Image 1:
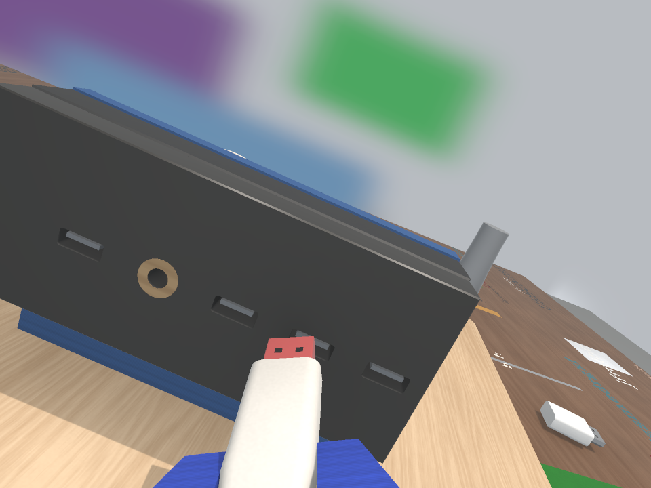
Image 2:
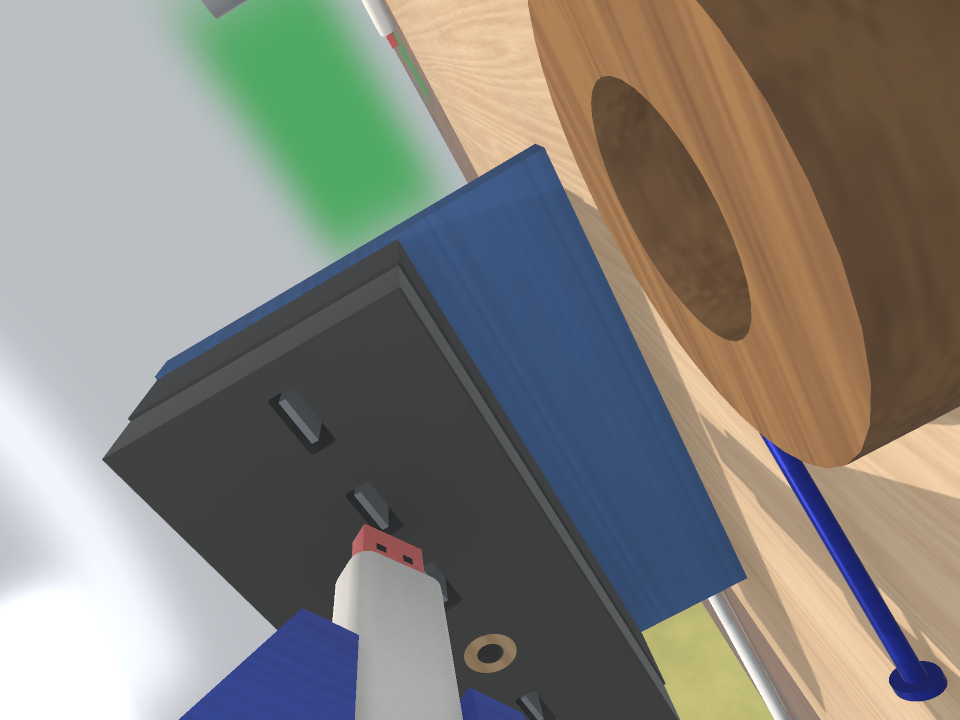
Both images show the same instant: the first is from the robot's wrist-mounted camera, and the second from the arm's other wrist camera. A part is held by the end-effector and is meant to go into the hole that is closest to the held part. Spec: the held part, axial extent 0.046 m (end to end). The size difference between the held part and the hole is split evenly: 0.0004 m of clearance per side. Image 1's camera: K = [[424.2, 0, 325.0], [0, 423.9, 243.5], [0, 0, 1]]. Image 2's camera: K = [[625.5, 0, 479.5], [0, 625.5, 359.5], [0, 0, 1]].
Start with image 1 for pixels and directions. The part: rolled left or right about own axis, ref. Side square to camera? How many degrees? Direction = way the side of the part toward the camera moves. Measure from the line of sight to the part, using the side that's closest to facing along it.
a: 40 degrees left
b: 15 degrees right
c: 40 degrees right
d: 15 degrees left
d

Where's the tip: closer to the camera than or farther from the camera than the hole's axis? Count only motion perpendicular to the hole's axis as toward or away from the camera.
Closer

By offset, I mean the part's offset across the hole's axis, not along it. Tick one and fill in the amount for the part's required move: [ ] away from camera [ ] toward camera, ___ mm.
Away from camera, 1.2 mm

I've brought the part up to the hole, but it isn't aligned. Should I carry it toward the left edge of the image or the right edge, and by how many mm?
The right edge, 4.8 mm

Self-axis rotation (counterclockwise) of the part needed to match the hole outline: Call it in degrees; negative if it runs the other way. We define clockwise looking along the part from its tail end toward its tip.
-28

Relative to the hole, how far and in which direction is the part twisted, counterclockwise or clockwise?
It's twisted 28° counterclockwise.

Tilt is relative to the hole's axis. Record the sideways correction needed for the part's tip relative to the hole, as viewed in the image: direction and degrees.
Right, 5°

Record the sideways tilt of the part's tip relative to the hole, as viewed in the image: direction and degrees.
Left, 5°

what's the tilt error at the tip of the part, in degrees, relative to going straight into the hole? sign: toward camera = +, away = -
+6°

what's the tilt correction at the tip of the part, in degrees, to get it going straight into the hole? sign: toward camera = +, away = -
-6°
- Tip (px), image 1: x=292, y=343
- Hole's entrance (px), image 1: x=310, y=345
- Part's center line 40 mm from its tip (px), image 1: x=268, y=478
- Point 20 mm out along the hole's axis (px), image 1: x=299, y=388
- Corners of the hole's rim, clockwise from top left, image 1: x=292, y=328, x=335, y=346, x=327, y=361, x=285, y=343
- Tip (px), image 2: x=387, y=545
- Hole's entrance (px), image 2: x=375, y=511
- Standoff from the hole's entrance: 4.2 mm
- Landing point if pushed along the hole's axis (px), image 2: x=387, y=530
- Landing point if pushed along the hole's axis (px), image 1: x=294, y=336

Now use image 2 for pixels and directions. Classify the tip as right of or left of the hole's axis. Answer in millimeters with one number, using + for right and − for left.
2.2

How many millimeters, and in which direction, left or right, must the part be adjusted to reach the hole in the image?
2.2 mm, left
